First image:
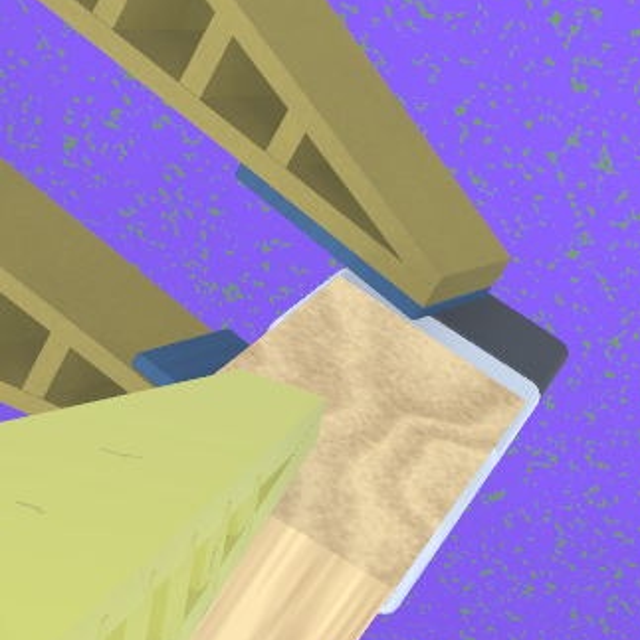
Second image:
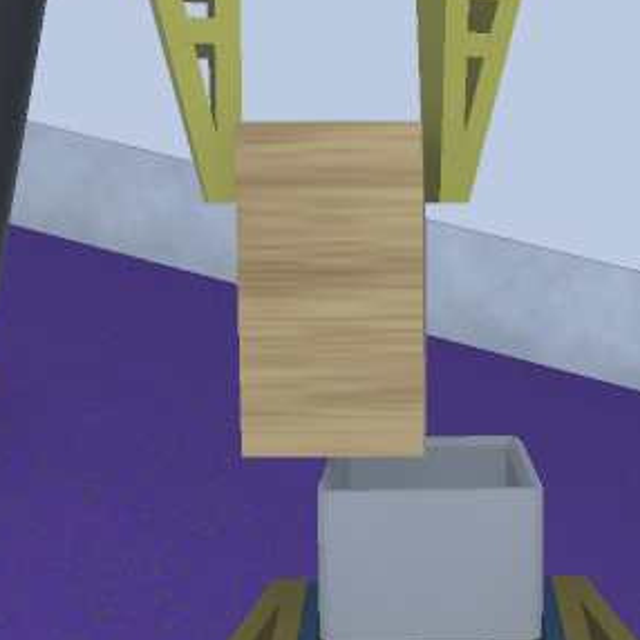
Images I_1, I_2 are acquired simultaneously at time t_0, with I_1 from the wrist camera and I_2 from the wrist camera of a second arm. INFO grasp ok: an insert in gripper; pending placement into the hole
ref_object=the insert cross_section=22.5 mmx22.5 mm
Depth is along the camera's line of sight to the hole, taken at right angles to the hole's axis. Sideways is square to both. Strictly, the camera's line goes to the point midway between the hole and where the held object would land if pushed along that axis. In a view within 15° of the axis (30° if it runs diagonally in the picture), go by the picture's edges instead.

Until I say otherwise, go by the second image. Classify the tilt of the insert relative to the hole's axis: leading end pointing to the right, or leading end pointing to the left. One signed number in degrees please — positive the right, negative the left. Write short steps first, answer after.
Leading end at [342, 434]
30 mm back along its center line: [339, 213]
If it were straight, that would be at [339, 213]
The difference has a component of 0.0 px to the left
At about 7.58 px/mm, that's 0.0 / 7.58 = 0.0 mm
Its rear end leans asin(0.0 / 30) = 0° that way
Answer: 0
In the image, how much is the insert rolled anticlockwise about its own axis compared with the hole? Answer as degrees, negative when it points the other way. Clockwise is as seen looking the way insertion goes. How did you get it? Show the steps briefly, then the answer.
Across its leading end, its midline runs from [259, 435] to [425, 434]
Matched to the hole, that would run from [258, 435] to [425, 434]
So it's rolled about 1° clockwise
Answer: -1
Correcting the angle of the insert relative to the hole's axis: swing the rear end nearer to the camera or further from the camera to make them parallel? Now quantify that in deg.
0°
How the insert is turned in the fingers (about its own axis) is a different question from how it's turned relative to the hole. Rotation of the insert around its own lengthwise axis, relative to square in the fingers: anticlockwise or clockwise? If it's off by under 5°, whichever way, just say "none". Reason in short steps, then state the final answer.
Across its leading end, its midline runs from [259, 435] to [425, 434]
Square in the fingers, that would run from [258, 441] to [422, 428]
So it's rolled about 18° clockwise
Answer: Clockwise
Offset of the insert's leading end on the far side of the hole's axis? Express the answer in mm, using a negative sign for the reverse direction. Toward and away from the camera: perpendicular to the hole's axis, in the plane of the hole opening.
1.6
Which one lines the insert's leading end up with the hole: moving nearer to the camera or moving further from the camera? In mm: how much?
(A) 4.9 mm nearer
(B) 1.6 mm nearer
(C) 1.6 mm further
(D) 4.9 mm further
B
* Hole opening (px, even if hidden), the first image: [335, 475]
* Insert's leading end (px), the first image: [382, 416]
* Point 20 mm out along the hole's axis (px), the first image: [259, 559]
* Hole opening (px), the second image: [429, 460]
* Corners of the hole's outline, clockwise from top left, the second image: [350, 440], [506, 438], [523, 484], [336, 486]
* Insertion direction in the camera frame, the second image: [0.00, 1.00, 0.09]
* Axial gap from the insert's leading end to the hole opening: 3.4 mm
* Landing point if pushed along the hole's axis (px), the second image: [342, 458]
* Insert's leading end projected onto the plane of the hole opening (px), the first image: [393, 404]
